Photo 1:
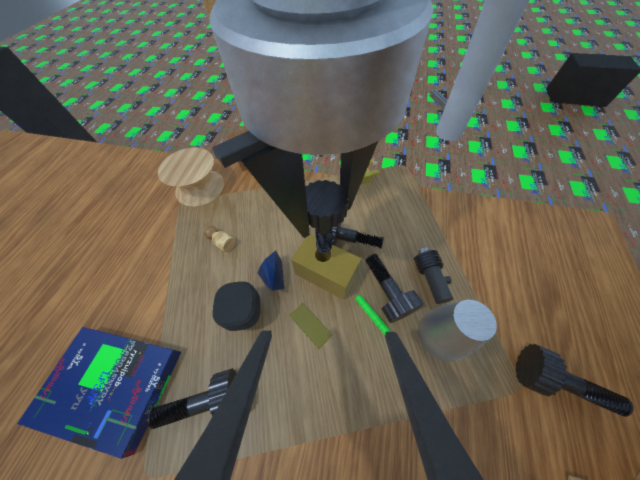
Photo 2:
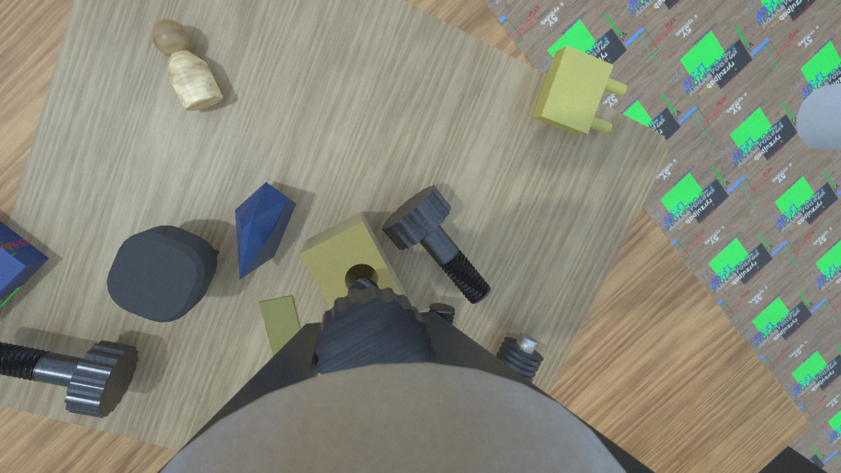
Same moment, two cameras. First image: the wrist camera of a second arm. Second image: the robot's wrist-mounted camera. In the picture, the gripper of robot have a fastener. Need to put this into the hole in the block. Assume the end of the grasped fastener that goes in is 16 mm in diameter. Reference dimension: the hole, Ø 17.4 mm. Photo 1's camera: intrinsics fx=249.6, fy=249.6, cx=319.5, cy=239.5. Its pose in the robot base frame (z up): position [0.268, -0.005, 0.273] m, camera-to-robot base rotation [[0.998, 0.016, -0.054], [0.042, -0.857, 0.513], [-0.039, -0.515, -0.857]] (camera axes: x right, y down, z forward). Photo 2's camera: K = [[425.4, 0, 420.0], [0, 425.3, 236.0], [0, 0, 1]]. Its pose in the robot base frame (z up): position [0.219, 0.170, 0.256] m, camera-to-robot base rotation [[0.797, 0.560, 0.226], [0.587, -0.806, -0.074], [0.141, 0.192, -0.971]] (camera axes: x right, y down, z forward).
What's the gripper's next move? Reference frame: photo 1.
Swing the fastener's tail end 2.9 degrees toward the viewer, pivoting on its tip. Move the fastener 1.5 mm to the left and 0.8 mm away from the viewer. Then slide it straight in.
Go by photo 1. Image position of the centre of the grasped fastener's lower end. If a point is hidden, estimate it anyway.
(324, 246)
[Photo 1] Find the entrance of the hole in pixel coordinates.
(323, 254)
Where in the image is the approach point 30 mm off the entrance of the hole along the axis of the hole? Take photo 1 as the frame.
(322, 239)
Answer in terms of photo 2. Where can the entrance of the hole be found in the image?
(361, 279)
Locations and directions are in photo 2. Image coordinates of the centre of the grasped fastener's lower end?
(363, 293)
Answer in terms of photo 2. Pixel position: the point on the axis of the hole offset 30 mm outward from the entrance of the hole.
(361, 298)
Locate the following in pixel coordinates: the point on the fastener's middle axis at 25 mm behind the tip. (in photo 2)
(366, 310)
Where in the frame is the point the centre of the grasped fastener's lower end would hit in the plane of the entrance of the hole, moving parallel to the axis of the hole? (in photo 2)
(363, 282)
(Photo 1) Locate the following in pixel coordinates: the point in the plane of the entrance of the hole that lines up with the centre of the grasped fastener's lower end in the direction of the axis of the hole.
(324, 255)
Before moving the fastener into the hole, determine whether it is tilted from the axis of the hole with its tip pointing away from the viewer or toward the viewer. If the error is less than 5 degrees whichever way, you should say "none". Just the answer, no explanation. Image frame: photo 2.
none
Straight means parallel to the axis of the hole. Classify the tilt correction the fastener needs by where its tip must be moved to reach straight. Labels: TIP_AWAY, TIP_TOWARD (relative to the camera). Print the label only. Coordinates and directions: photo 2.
TIP_TOWARD
